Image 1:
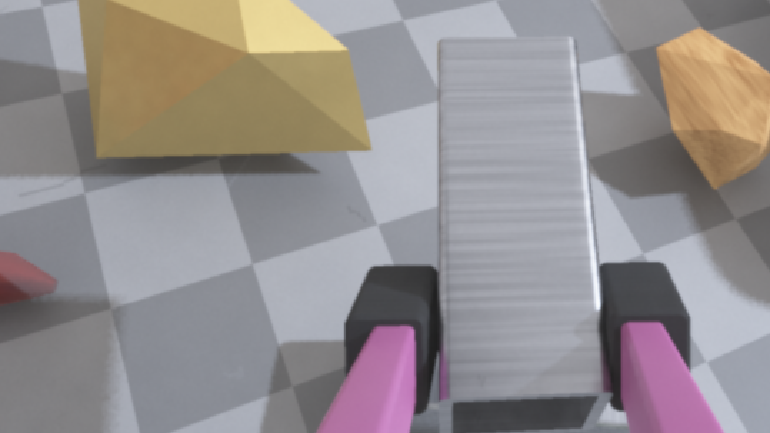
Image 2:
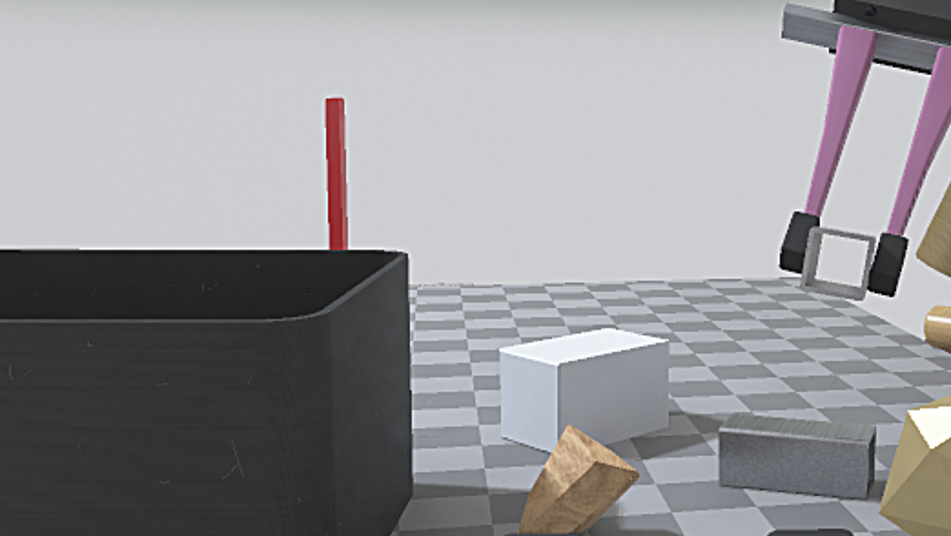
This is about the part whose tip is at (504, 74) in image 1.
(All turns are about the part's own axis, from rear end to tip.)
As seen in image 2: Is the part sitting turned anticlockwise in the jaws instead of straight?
Yes
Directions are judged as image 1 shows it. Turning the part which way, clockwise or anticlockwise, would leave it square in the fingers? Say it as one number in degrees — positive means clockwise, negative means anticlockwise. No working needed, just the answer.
-4
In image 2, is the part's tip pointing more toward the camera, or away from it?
Toward
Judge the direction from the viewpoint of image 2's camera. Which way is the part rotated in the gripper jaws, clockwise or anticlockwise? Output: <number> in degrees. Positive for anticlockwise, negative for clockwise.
4
